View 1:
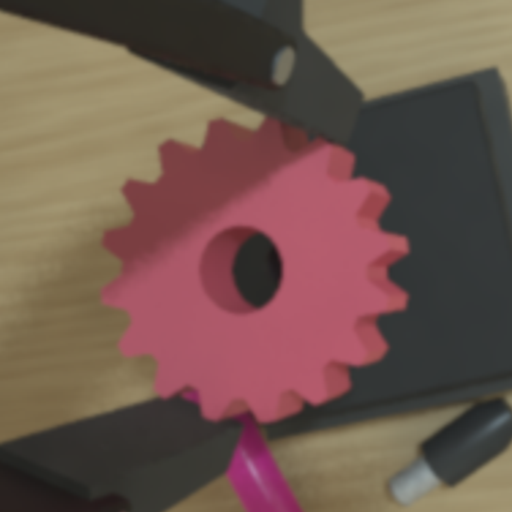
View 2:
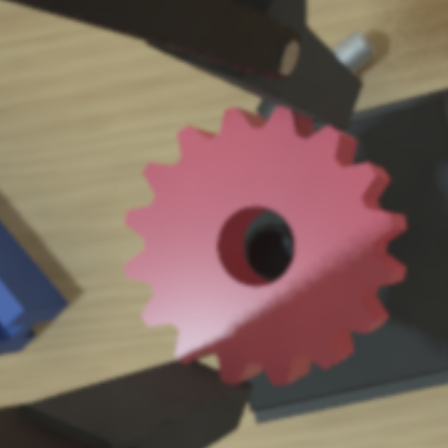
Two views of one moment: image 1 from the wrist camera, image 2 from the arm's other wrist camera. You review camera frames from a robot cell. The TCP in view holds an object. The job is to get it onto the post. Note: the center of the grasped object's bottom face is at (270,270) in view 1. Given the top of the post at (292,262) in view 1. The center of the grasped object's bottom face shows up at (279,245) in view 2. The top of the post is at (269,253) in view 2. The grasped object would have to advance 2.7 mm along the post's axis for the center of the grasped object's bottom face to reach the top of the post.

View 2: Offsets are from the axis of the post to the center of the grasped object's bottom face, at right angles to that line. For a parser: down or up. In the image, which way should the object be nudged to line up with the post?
down

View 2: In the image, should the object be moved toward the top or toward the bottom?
Bottom

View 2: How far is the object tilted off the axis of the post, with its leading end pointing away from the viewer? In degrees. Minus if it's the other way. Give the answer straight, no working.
1

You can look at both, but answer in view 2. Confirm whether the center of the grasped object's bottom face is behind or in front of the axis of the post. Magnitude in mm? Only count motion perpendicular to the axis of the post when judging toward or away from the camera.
in front, 3.0 mm

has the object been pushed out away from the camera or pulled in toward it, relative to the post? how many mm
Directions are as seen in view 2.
pulled in toward the camera, 3.0 mm
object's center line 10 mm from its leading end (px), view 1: (248,270)
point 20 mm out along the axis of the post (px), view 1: (251,261)
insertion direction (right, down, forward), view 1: [0.15, -0.01, 0.99]
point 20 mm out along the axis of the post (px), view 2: (228,254)
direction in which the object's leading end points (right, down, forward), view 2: [0.12, -0.02, 0.99]
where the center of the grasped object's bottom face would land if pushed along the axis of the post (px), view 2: (284,245)
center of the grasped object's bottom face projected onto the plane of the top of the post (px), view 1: (276,270)
